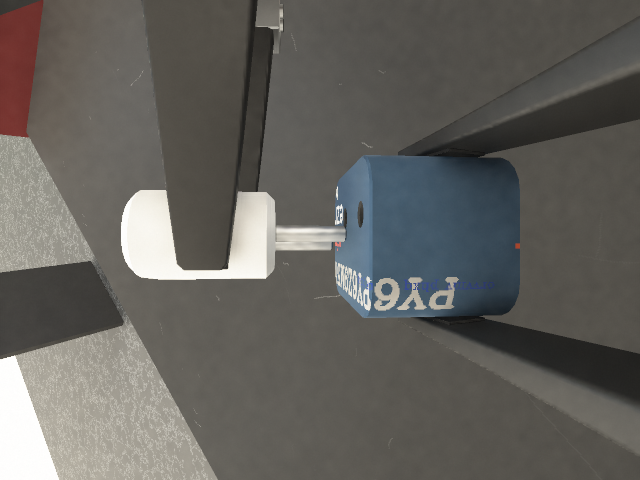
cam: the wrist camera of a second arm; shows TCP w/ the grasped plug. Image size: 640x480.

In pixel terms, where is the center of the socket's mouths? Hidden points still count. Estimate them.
(351, 216)
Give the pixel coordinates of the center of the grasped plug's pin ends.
(338, 239)
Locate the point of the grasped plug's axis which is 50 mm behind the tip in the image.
(158, 238)
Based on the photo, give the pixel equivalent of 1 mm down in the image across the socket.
4.1
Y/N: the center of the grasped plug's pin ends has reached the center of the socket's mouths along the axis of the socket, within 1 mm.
Yes
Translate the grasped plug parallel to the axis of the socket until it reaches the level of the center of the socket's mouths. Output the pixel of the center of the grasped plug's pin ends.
(340, 239)
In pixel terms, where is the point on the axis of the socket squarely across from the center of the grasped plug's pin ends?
(348, 216)
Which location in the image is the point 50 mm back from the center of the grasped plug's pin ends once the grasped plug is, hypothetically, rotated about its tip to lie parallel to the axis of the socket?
(161, 239)
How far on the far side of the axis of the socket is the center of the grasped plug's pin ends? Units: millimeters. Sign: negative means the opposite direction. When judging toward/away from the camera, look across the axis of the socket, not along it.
+16.9
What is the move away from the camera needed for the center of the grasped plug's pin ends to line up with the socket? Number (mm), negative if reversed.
-16.9
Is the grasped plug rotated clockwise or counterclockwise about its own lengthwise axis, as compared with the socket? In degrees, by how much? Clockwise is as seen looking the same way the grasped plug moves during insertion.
Counterclockwise, 9 degrees
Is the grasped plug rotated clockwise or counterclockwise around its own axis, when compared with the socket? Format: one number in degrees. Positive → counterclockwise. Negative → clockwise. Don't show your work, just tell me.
+9
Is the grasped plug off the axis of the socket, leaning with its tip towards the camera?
No
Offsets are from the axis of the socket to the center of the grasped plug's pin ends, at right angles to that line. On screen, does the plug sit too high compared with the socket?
No
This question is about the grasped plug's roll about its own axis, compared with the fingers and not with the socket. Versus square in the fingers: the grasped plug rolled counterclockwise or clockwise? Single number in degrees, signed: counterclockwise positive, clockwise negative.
+9
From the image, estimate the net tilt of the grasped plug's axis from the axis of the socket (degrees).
3 degrees
